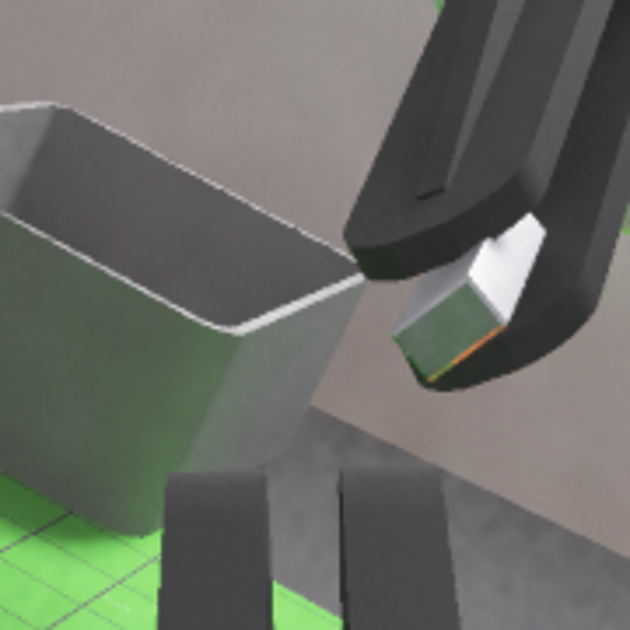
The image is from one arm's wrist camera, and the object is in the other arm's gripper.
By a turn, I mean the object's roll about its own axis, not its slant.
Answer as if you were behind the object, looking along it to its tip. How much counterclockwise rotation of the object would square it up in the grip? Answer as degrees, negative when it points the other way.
15
